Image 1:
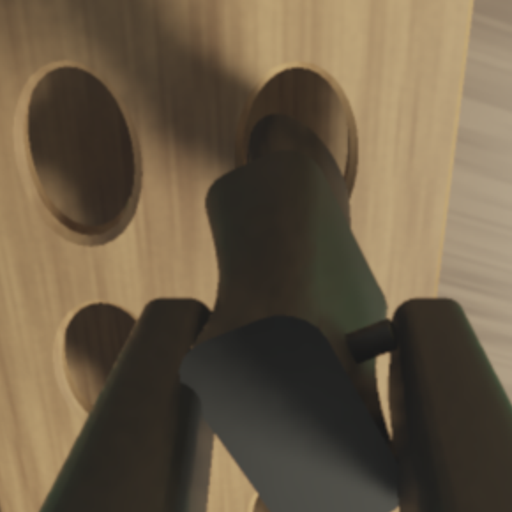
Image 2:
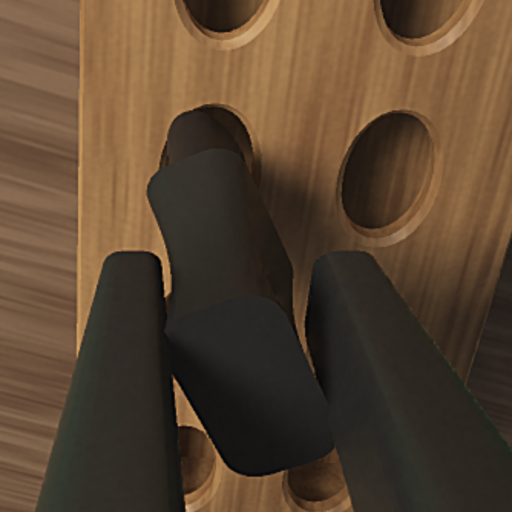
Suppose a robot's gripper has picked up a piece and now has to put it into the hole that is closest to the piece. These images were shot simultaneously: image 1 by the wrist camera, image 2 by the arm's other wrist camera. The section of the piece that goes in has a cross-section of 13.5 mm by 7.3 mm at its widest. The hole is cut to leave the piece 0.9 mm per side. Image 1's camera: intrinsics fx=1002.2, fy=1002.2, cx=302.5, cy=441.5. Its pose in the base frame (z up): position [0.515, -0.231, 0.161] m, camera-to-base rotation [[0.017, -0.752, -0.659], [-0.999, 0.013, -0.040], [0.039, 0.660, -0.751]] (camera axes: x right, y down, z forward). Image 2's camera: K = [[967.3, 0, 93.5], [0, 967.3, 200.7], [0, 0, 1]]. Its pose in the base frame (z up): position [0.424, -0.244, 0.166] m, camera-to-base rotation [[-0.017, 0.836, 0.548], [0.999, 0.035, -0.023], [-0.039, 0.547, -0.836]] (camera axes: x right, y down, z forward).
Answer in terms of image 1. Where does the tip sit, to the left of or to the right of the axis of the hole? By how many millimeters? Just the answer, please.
0.2 mm right
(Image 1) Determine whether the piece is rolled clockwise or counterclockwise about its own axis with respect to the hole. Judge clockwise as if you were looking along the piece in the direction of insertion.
Counterclockwise
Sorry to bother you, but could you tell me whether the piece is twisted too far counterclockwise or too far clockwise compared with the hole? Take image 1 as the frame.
Counterclockwise
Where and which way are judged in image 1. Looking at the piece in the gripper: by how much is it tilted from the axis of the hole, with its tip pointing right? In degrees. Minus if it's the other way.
2
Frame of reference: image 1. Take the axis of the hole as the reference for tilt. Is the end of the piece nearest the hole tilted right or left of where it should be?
right
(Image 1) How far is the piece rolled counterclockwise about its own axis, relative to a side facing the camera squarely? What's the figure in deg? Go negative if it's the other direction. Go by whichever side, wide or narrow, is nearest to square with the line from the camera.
26
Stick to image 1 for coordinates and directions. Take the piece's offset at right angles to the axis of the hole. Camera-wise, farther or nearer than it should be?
Farther
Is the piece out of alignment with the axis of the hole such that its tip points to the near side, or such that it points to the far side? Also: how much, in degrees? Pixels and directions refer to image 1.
0°
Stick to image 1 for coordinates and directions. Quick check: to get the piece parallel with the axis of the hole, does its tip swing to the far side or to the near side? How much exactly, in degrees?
0°
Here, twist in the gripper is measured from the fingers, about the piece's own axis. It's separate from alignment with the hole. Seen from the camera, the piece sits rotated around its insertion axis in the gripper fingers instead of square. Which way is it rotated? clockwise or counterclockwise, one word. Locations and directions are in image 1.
counterclockwise
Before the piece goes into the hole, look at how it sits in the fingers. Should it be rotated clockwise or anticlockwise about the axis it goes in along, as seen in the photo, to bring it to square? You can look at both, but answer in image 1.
It should be rotated clockwise.
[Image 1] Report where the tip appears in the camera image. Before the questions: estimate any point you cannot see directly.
(300, 180)
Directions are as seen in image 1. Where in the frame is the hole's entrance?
(296, 159)
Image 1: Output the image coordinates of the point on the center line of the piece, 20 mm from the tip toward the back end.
(299, 312)
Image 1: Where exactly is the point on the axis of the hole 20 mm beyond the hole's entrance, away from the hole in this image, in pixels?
(306, 286)
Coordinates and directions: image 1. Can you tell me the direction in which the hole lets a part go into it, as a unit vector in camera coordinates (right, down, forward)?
[-0.04, -0.66, 0.75]
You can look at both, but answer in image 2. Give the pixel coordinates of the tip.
(207, 162)
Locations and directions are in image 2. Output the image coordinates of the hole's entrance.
(209, 175)
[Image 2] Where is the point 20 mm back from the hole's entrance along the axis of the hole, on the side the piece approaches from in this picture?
(223, 297)
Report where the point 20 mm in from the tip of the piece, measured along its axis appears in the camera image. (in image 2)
(231, 281)
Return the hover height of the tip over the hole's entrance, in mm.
0.3
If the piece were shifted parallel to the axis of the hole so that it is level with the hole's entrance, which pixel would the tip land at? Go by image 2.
(207, 160)
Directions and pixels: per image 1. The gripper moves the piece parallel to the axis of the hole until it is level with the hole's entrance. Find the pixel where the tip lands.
(300, 178)
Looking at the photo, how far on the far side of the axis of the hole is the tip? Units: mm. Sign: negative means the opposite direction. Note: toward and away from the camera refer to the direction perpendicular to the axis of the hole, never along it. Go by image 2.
-1.8
